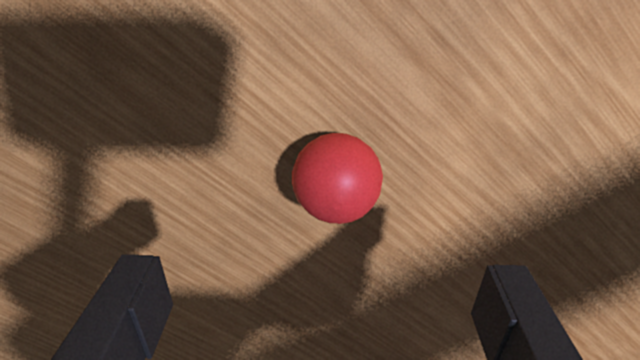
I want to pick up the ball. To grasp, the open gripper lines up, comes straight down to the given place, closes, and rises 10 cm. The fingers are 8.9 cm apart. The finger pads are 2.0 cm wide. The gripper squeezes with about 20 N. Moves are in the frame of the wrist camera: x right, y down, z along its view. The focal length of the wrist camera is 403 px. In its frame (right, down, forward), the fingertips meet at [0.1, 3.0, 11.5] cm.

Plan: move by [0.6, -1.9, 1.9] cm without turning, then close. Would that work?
No.

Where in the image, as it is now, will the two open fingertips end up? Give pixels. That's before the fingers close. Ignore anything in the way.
[206, 210] and [473, 217]

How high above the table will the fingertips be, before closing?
4.2 cm
